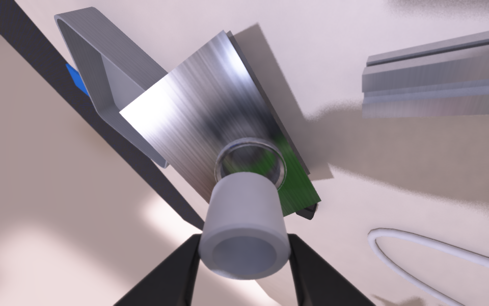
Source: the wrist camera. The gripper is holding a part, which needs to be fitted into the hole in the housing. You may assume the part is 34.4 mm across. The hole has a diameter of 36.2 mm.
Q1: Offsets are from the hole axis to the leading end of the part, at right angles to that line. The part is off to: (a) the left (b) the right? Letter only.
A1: a

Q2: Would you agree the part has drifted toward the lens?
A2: No
